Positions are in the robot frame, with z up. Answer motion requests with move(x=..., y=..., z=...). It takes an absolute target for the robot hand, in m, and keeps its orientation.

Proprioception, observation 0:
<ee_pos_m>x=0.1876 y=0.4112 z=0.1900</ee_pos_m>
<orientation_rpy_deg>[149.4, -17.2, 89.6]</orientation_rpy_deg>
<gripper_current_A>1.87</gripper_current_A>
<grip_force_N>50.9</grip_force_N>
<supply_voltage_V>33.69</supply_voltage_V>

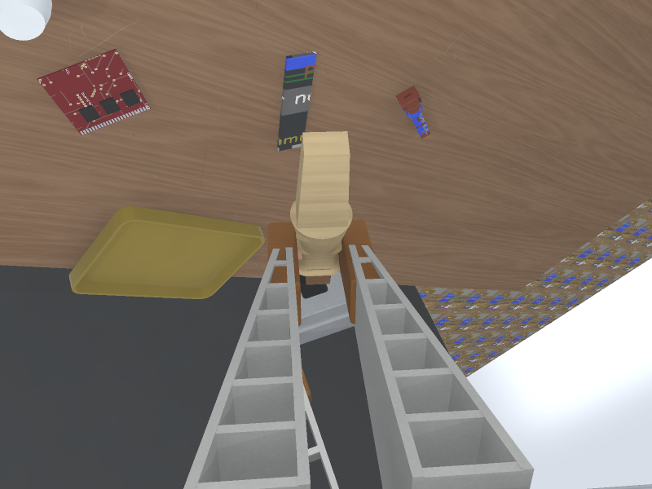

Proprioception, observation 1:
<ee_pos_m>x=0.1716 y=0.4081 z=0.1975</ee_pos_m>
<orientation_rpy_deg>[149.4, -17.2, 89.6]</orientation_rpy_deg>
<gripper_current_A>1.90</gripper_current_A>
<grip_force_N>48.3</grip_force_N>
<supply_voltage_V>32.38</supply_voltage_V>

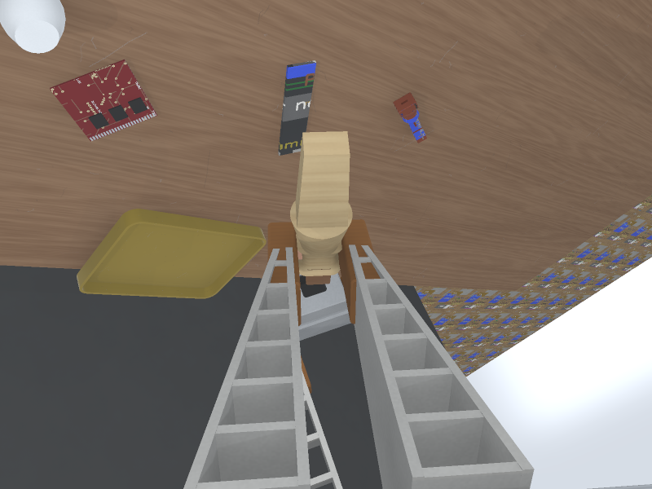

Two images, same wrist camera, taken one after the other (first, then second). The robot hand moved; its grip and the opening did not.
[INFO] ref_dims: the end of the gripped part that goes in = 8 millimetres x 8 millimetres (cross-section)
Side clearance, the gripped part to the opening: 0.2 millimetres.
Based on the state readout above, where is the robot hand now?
x=0.1716 y=0.4081 z=0.1975

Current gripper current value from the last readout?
1.90 A
